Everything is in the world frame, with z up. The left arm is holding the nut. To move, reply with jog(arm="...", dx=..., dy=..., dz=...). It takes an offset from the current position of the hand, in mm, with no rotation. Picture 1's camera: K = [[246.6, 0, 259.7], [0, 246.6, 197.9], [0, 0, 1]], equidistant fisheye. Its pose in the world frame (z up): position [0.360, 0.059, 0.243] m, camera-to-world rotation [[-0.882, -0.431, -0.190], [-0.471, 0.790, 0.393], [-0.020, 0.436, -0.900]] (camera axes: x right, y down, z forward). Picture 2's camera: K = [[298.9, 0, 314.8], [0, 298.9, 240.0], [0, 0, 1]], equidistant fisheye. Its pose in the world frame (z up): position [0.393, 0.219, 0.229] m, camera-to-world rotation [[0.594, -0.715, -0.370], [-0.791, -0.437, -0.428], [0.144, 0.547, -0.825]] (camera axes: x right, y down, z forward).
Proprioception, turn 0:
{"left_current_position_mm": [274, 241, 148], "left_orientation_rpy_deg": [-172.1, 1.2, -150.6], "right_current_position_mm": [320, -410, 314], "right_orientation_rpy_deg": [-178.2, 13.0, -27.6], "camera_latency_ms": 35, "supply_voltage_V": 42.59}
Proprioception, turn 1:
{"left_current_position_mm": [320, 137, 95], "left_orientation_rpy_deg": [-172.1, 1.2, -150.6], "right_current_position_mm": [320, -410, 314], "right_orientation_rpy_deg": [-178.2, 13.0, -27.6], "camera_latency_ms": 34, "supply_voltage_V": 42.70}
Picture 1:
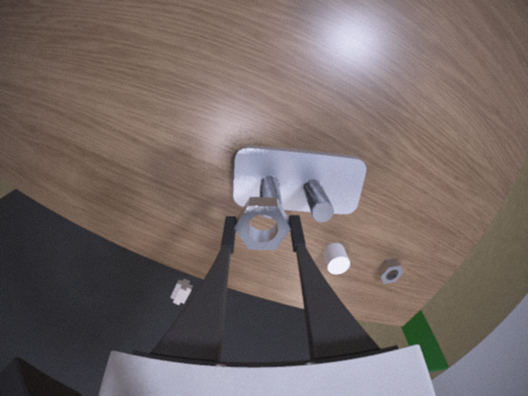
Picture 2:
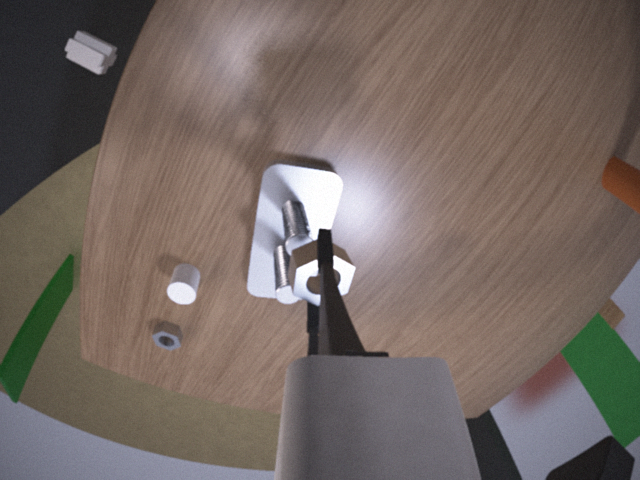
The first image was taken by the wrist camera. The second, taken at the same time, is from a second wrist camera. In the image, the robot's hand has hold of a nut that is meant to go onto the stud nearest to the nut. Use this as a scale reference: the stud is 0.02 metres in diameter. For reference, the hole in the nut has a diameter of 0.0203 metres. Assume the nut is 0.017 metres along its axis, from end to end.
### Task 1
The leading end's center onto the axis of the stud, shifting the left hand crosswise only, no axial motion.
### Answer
jog(arm="left", dx=-8, dy=2, dz=0)
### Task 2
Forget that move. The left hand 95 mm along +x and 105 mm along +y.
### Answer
jog(arm="left", dx=95, dy=105, dz=0)
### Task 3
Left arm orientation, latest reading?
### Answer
[-172.1, 1.2, -150.6]
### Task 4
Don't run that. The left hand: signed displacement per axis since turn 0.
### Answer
[46, -104, -53]
